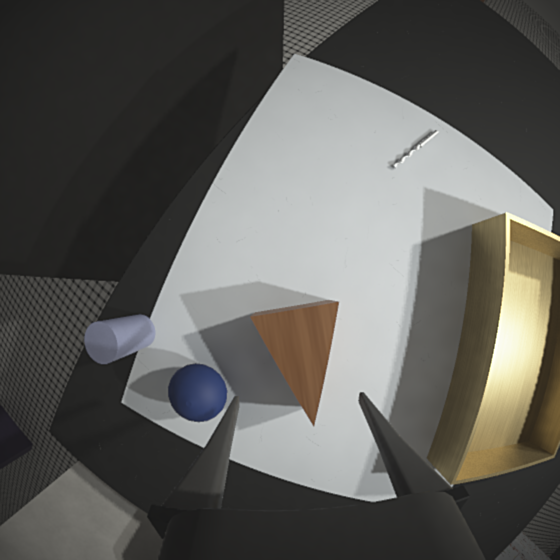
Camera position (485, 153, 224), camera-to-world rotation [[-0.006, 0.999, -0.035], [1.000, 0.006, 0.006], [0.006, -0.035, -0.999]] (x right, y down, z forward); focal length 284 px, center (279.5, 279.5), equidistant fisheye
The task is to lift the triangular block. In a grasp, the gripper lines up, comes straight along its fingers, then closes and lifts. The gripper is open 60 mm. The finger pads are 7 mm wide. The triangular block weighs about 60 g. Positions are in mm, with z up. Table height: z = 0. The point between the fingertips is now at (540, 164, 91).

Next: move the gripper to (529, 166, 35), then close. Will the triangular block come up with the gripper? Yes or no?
Yes

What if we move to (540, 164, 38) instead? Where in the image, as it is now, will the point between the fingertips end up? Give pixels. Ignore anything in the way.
(294, 370)

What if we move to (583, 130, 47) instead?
(243, 432)
